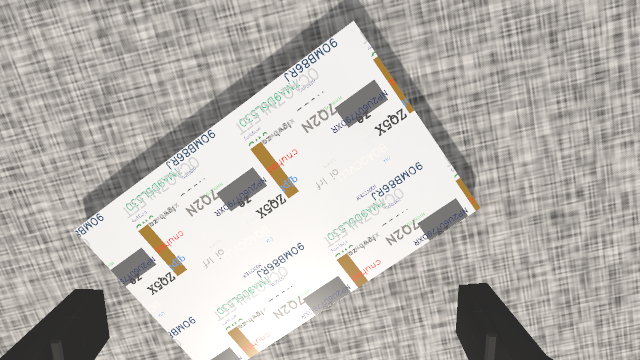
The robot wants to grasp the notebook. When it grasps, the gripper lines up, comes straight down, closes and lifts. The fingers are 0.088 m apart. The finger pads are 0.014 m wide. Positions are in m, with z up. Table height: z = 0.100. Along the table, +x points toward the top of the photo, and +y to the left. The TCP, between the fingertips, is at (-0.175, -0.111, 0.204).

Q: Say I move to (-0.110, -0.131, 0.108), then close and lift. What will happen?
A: It slips out as the fingers close.
